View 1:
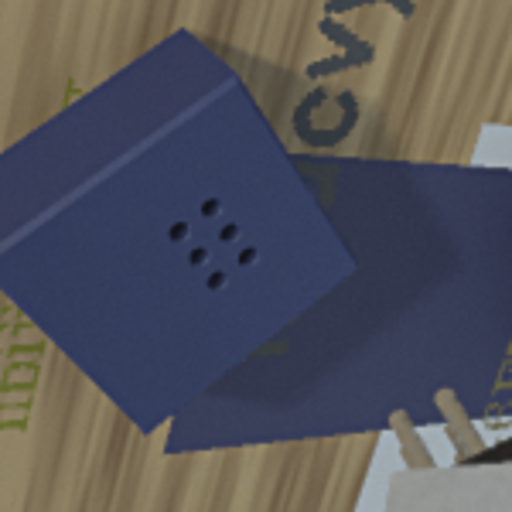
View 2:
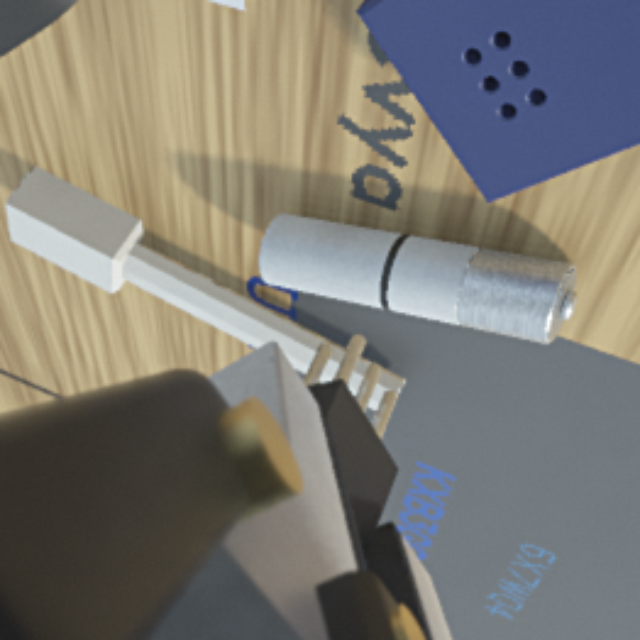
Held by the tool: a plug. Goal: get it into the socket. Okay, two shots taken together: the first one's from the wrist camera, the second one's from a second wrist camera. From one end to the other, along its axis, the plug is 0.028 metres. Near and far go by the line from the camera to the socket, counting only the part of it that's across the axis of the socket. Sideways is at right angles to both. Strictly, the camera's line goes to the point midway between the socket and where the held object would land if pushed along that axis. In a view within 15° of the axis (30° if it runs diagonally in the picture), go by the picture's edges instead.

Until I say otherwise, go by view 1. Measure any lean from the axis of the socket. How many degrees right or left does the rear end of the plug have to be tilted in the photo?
11° right.
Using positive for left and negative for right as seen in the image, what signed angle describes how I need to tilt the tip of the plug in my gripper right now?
11°
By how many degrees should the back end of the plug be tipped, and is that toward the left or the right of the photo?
11°, toward the right.
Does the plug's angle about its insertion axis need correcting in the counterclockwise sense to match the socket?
Yes.
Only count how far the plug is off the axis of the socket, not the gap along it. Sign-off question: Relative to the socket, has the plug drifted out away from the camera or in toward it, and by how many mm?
In toward the camera, 3 mm
